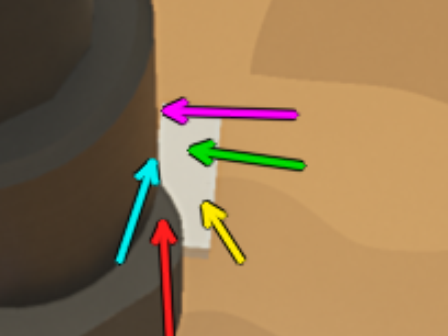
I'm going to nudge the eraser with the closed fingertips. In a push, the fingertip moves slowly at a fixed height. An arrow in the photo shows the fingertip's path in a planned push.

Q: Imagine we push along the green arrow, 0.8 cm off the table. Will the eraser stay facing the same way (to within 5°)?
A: No.
